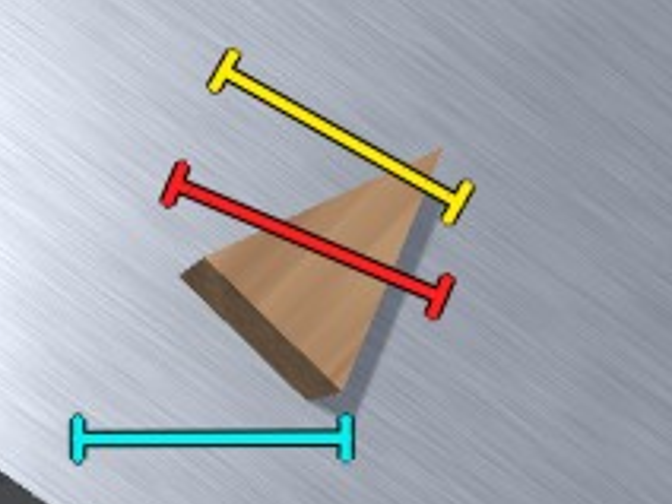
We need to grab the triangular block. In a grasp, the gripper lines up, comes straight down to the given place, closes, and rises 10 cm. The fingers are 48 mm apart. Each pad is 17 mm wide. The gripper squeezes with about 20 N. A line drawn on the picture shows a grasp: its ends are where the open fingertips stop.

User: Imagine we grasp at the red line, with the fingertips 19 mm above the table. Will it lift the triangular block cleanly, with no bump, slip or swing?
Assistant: No
